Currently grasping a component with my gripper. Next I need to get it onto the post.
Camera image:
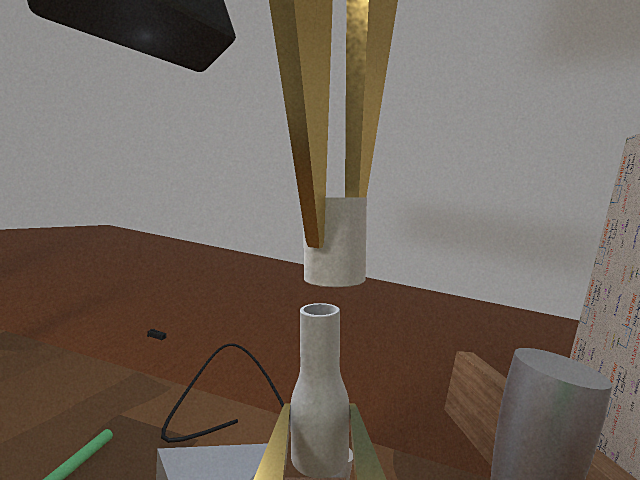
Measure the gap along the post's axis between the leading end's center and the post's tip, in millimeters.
9

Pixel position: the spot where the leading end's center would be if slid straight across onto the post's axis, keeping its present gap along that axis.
[319, 277]

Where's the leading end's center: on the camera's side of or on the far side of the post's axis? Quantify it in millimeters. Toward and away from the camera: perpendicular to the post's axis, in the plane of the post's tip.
3 mm to the camera's side

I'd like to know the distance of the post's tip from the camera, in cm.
9.9 cm

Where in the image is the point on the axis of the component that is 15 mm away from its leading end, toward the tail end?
[334, 225]

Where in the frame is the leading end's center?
[334, 279]

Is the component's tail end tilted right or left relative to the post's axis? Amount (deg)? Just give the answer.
0°

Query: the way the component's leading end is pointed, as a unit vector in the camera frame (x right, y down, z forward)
[0.00, 0.99, 0.12]

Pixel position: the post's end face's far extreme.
[320, 303]

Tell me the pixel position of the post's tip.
[319, 309]
